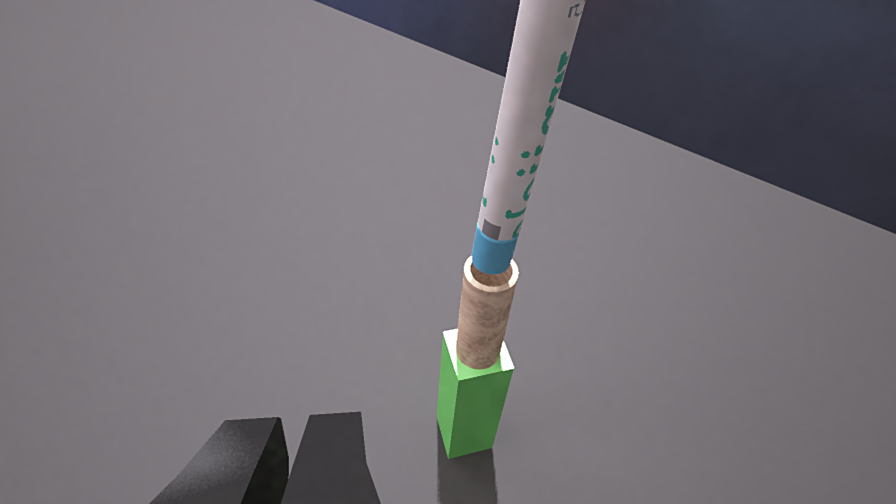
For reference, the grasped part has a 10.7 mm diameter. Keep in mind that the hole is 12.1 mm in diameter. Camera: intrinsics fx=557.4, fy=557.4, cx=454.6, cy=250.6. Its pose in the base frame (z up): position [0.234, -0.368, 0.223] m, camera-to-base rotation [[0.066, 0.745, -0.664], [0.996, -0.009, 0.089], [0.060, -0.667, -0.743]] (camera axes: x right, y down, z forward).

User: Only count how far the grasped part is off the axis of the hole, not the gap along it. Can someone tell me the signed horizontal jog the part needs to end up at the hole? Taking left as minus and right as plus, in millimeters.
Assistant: +0.6 mm
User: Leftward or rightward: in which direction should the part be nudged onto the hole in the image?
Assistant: Rightward
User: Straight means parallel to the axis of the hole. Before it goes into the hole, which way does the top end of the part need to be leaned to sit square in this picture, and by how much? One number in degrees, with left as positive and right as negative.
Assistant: 3°
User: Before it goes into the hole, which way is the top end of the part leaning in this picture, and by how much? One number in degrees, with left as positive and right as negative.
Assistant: -3°
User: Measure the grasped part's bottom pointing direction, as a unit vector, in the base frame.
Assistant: [-0.04, -0.04, -1.00]
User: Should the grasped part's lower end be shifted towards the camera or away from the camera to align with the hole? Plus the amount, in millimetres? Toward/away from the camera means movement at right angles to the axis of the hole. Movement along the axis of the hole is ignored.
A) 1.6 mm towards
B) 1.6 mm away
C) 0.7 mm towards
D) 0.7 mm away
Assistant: B
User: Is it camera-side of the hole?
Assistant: Yes.
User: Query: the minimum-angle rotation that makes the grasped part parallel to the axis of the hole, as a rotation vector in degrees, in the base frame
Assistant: [2, -2, 0]
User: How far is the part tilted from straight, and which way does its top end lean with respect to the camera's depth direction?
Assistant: 2 degrees, top end toward the camera
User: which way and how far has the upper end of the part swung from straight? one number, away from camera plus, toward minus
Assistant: -2°
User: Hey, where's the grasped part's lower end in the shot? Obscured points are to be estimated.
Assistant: (490,260)
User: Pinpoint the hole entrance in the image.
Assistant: (491,269)
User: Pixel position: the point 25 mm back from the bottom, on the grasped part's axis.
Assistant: (506,194)
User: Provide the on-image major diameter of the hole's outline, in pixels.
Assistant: 44
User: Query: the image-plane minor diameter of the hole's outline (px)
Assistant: 33
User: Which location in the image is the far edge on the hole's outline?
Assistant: (494,253)
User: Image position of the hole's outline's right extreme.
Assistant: (513,273)
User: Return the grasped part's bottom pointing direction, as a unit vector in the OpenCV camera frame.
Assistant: [-0.10, 0.64, 0.77]
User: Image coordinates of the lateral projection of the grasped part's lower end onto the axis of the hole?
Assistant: (493,257)
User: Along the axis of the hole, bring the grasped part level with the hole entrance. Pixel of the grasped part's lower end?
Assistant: (488,273)
